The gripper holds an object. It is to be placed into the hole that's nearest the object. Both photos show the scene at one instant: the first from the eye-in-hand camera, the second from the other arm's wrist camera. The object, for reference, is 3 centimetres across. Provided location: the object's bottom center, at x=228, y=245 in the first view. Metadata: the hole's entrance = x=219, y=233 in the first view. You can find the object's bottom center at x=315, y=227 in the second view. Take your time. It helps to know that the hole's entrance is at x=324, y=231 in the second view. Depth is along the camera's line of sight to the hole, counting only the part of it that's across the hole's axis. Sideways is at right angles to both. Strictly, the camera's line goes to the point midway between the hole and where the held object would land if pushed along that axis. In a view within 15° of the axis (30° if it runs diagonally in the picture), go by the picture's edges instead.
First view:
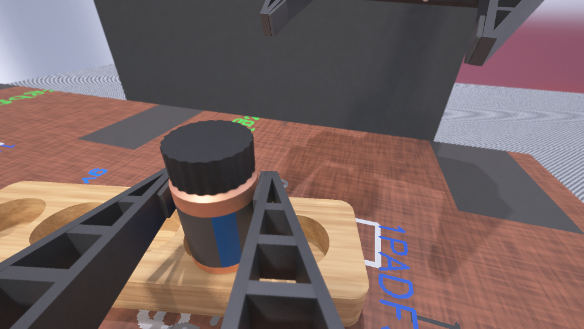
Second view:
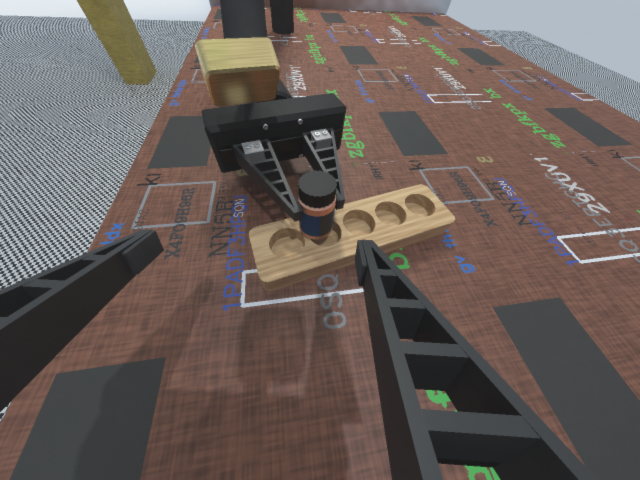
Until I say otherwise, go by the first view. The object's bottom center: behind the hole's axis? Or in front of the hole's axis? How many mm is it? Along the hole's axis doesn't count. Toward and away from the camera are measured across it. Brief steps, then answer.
The first view: bottom at x=228, y=245, hole at x=219, y=233
The second view: bottom at x=315, y=227, hole at x=324, y=231
Let g be the gap along the axis, d the offset away from the first view's camera, and s the offset to the right in the first view
s ≈ 2.8 mm
In the first view it looks -5.9 mm out along the axis: 0.7 g + 0.71 d - 0.01 s = -5.9
In the second view it looks 2.9 mm out along the axis: 0.57 g - 0.49 d - 0.65 s = 2.9
Solving: g = 0.6 mm, d = -8.9 mm
=> in front, 8.9 mm
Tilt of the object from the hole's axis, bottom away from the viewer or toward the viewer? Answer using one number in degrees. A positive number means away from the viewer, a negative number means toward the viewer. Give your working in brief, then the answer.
If it were straight, the object would be seen about 42° from end-on
It's seen about 39° from end-on
Its rear end leans 42 - 39 = 3° toward the viewer, so its bottom points away from the viewer
=> 3
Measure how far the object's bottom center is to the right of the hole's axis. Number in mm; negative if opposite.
2.8
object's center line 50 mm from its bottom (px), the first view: x=210, y=146
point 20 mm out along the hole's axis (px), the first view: x=213, y=200
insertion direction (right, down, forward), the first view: [-0.02, 0.85, 0.53]
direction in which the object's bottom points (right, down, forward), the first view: [-0.03, 0.83, 0.56]
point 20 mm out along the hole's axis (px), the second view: x=326, y=218
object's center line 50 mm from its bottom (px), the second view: x=317, y=186
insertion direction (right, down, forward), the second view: [-0.05, 0.57, 0.82]
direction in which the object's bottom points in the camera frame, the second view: [-0.03, 0.60, 0.80]
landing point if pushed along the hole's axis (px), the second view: x=315, y=227
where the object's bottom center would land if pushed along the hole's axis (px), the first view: x=228, y=246
